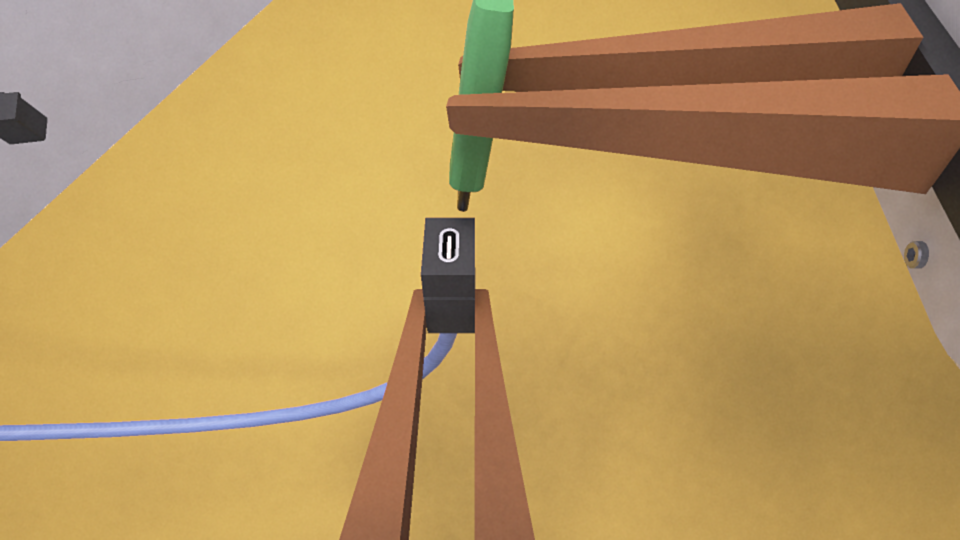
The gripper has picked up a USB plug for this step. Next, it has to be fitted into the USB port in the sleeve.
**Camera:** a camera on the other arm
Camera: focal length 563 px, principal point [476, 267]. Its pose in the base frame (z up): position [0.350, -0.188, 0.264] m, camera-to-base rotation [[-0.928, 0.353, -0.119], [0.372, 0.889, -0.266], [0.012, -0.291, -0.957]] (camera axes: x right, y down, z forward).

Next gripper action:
Swing the USB plug's back end 8° left, pivoting on its leading end. Move the USB plug 4 mm left and 8 mm to the near side. Then guide it straight in.

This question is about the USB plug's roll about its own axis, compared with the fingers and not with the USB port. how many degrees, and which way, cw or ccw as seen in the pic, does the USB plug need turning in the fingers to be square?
8° cw

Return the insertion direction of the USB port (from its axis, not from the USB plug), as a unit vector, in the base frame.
[0.14, 0.37, -0.92]

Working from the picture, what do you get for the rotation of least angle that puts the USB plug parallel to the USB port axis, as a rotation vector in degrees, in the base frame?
[3, 7, 3]

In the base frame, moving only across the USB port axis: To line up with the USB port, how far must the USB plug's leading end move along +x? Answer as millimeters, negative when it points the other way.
6

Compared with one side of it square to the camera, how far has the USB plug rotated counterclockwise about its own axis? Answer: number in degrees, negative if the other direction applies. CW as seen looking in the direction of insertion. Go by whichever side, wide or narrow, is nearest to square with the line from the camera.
5
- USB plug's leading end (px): [462, 199]
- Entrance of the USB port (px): [449, 244]
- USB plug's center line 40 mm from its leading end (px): [489, 31]
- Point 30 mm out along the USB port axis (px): [442, 136]
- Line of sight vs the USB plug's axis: 47°
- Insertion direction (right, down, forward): [0.00, 0.64, 0.76]
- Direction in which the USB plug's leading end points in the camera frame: [-0.13, 0.64, 0.76]
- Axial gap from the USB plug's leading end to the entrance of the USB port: 7 mm
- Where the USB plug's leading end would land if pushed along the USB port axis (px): [463, 220]
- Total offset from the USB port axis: 9 mm
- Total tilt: 8°
